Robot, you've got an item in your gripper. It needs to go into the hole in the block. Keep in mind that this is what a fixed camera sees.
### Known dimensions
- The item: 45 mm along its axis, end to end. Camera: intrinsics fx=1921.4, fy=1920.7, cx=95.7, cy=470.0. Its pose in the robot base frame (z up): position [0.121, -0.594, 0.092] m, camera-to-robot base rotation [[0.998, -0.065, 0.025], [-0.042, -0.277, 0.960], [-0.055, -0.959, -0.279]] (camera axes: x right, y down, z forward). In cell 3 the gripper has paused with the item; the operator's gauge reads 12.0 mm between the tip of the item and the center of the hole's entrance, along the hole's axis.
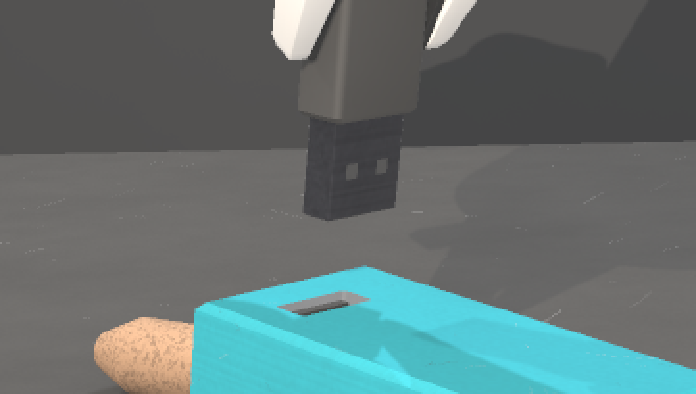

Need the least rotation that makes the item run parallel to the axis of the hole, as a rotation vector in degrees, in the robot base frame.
[0, 0, 0]
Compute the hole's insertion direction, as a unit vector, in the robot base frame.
[-0.08, 0.11, -0.99]
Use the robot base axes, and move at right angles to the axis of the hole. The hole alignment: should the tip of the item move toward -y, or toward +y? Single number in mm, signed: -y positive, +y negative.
-0.9
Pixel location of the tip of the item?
(349, 211)
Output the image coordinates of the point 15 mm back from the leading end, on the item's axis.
(359, 87)
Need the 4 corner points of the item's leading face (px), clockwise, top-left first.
(301, 214), (369, 200), (396, 208), (328, 222)
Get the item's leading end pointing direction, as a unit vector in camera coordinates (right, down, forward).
[-0.03, 0.93, 0.38]
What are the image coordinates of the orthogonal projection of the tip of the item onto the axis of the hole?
(331, 209)
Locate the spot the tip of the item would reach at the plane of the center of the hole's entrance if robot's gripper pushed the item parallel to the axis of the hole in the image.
(341, 305)
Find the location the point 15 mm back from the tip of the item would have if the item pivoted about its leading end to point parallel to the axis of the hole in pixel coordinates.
(359, 87)
